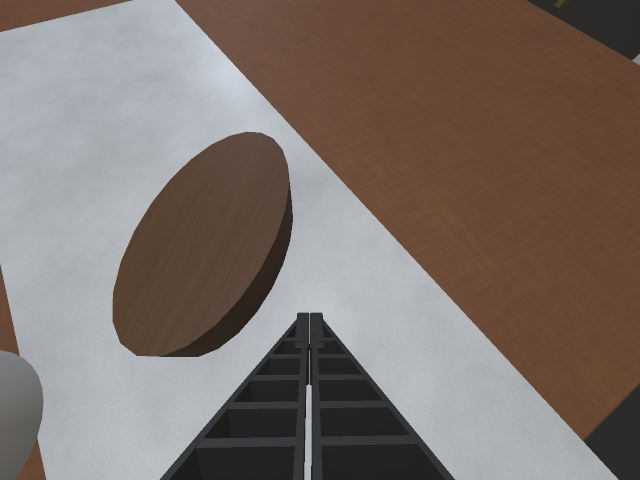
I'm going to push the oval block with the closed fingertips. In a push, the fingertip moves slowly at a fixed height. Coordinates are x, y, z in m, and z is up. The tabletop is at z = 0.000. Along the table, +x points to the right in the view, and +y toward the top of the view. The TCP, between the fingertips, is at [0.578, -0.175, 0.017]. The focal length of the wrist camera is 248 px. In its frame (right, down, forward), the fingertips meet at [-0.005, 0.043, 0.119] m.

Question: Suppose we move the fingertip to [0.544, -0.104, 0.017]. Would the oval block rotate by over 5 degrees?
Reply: Yes
